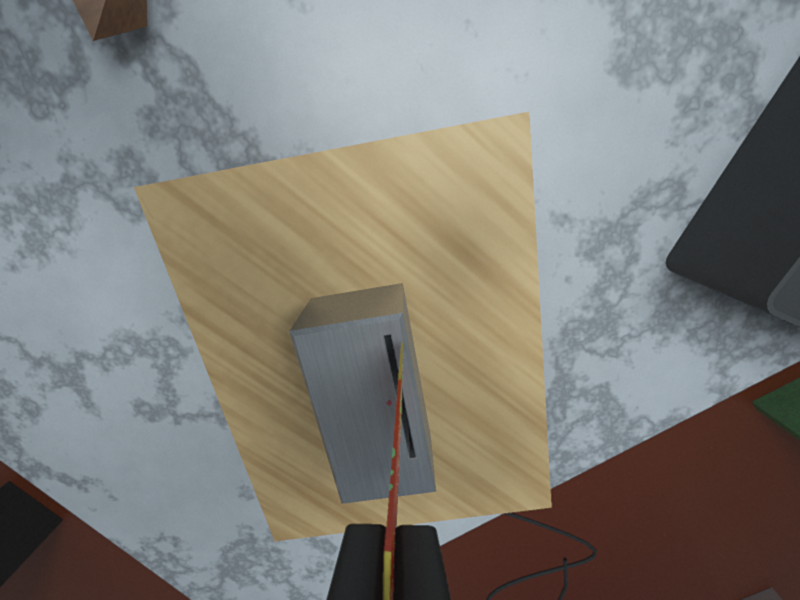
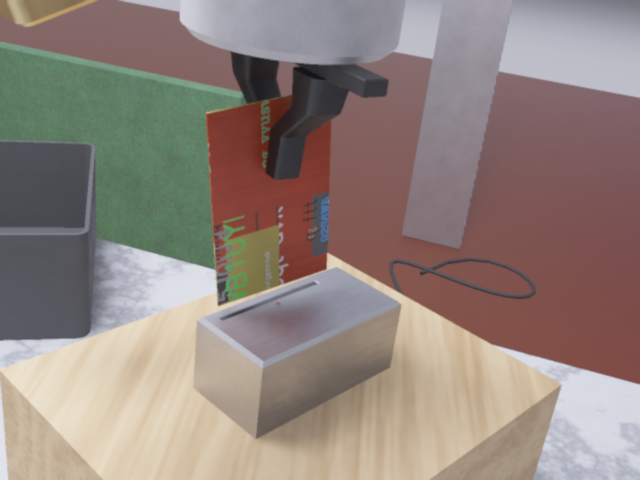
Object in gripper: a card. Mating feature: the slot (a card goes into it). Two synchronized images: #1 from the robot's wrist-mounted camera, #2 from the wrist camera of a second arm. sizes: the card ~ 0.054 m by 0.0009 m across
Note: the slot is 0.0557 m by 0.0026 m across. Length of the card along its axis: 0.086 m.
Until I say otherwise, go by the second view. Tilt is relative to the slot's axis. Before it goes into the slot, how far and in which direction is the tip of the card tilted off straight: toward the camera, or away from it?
5° away from the camera
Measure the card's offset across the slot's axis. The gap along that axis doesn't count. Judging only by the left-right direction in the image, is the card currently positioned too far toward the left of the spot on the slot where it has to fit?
No
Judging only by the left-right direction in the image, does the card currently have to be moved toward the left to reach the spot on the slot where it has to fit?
Yes
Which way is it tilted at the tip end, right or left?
right
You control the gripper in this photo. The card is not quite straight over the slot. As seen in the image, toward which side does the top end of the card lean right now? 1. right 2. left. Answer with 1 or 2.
2
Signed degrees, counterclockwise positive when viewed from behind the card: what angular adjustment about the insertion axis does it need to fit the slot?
+12
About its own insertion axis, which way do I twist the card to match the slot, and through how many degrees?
Counterclockwise, through 12 degrees.
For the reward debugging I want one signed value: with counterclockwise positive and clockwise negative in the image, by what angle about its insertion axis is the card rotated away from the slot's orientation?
-12°
